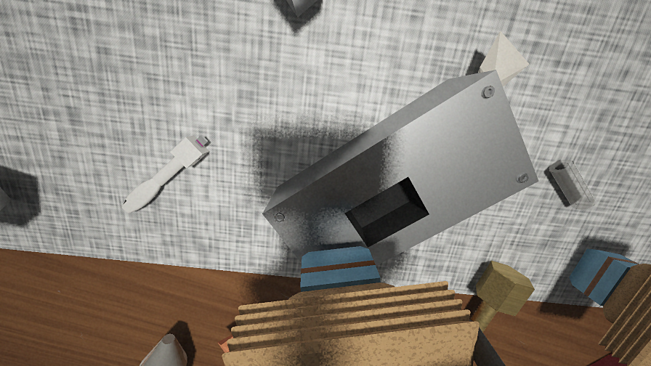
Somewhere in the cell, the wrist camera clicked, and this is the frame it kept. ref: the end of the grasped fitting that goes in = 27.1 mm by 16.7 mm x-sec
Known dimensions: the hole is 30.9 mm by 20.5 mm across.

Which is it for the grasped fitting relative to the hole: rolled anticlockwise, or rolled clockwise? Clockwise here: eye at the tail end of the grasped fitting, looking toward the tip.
clockwise
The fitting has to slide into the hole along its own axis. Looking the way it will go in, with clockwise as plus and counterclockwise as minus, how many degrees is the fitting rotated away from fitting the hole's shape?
+27.5°
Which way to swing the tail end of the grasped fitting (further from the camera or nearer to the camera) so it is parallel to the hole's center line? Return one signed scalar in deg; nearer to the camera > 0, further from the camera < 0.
+1.4
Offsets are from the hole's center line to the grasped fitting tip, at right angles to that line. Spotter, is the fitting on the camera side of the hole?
No
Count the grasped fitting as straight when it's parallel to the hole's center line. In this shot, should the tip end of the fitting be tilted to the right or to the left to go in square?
It should be tilted to the right.
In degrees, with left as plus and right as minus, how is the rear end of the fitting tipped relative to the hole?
-3.1°
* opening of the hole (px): [387, 213]
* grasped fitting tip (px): [335, 262]
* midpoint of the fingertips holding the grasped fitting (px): [351, 350]
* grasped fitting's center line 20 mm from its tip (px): [341, 298]
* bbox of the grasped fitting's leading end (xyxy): [308, 246, 362, 278]
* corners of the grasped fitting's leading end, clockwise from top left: [308, 252], [360, 246], [362, 272], [311, 278]
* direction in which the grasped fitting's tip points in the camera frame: [-0.06, -0.32, 0.94]
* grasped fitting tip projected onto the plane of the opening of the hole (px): [335, 252]
